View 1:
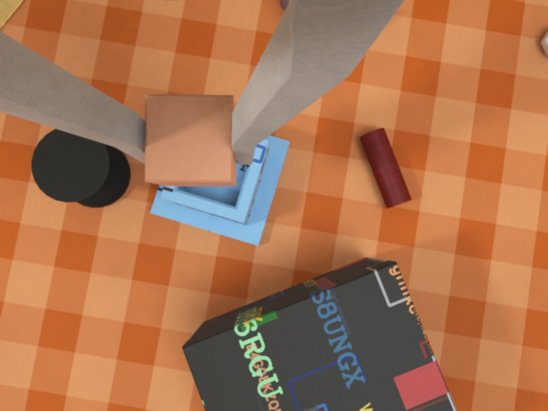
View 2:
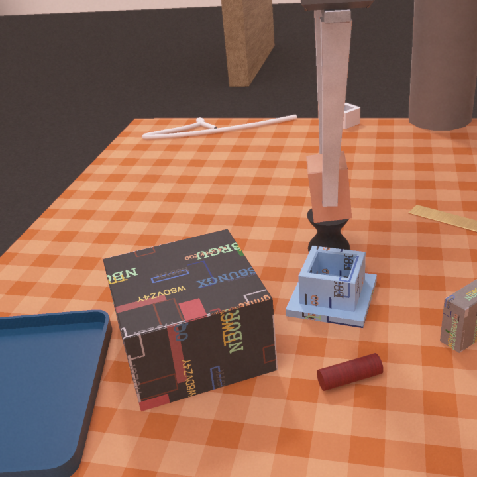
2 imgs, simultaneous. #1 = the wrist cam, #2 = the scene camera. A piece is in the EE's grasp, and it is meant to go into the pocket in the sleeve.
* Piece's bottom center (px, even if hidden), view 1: [201, 151]
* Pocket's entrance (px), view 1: [215, 168]
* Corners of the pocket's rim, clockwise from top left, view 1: [195, 131], [253, 148], [235, 206], [176, 189]
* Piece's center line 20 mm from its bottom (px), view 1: [195, 145]
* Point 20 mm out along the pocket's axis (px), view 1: [209, 161]
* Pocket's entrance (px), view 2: [332, 263]
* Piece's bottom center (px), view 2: [331, 211]
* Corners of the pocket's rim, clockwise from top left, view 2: [318, 250], [355, 255], [348, 276], [308, 271]
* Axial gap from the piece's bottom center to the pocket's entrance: 41.9 mm
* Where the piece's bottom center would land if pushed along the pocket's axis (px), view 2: [331, 263]
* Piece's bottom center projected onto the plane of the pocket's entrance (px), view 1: [214, 169]

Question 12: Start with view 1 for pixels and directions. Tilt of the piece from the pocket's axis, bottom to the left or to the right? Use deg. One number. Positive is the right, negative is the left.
-2

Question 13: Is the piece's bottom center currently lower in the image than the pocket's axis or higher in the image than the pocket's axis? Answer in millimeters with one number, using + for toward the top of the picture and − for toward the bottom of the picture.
-0.5

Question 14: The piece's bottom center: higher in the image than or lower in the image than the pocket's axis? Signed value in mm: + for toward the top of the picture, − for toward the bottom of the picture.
-0.5

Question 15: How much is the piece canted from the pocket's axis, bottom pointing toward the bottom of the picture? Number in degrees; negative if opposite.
-5

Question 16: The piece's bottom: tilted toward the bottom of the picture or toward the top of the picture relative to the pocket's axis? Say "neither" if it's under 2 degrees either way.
Up

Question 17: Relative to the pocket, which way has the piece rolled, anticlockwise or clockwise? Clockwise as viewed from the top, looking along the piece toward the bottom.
Anticlockwise

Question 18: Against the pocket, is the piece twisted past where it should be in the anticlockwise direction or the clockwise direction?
anticlockwise
